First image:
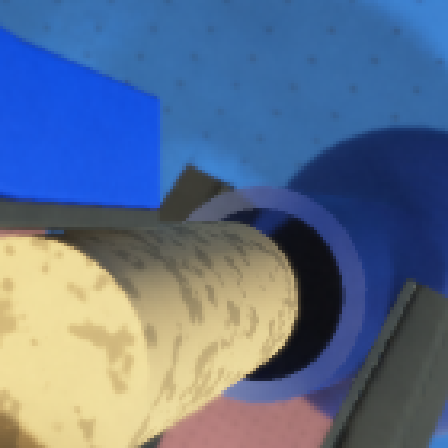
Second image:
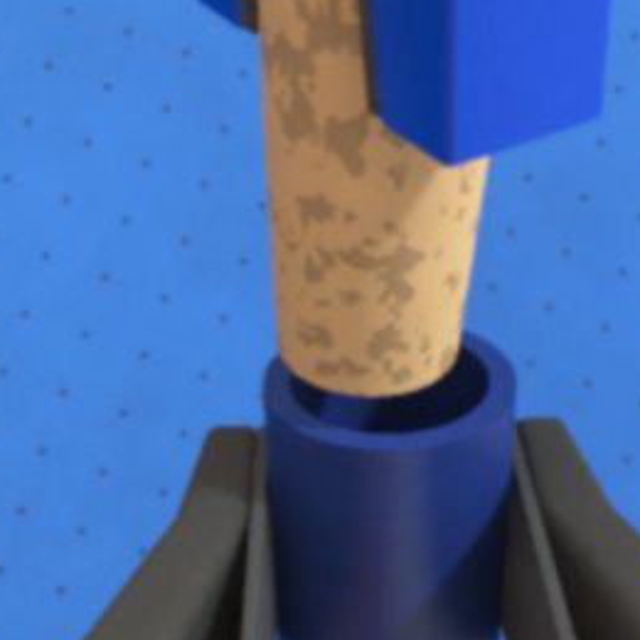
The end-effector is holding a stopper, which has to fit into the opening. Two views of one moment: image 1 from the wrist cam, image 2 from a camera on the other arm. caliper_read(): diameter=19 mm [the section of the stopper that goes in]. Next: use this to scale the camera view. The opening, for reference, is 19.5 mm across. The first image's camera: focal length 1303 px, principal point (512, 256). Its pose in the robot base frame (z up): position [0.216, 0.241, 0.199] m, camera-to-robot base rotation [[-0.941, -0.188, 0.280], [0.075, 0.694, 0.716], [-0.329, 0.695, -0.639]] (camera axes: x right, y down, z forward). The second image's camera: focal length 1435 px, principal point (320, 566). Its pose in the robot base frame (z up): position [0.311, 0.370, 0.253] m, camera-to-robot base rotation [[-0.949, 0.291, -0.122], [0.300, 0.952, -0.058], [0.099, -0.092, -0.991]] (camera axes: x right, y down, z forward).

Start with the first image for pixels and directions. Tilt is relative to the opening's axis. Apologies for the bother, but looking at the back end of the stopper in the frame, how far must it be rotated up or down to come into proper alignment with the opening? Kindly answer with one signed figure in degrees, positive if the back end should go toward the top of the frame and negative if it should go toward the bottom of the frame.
+6°
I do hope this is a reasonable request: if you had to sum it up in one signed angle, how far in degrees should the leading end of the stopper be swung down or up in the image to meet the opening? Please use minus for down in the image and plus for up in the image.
-6°
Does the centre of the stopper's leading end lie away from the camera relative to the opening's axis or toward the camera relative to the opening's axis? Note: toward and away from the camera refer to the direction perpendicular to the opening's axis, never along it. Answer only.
Away
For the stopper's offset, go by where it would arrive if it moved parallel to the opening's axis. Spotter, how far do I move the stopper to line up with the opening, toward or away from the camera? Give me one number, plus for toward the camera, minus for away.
+2.4 mm
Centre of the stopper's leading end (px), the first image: (223, 297)
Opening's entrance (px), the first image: (260, 294)
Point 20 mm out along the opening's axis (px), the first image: (188, 300)
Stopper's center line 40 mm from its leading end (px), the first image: (33, 361)
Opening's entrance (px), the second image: (389, 379)
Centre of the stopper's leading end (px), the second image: (367, 342)
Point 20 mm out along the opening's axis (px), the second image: (389, 182)
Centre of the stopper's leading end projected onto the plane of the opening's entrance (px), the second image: (367, 386)
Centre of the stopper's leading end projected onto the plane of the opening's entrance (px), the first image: (239, 295)
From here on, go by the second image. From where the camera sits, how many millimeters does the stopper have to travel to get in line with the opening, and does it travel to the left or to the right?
2.1 mm, to the right
